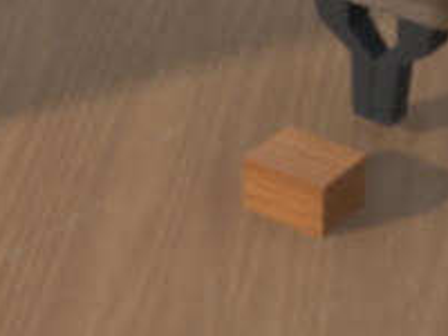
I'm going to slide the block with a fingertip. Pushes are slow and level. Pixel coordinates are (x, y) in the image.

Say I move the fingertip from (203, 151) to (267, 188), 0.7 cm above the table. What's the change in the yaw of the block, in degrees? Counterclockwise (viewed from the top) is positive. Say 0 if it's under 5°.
11
